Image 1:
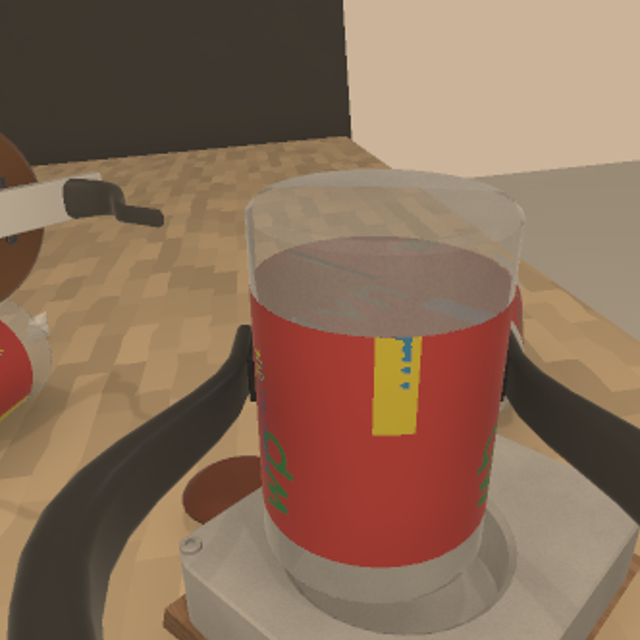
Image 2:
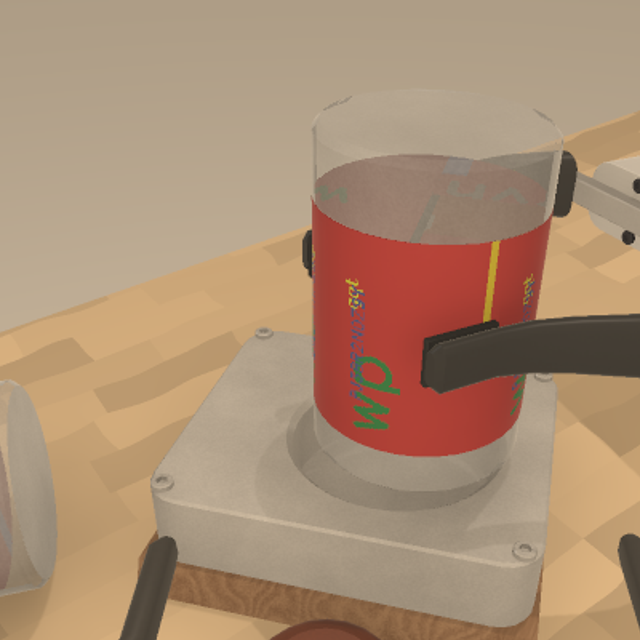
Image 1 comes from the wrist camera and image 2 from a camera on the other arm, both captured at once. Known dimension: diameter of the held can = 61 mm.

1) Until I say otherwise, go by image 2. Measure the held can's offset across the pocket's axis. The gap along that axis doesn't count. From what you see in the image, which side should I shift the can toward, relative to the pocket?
The left

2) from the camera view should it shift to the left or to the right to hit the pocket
to the left

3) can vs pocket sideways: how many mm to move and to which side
5.5 mm, left

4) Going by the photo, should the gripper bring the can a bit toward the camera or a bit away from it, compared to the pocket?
A bit away from the camera, 5.0 mm.
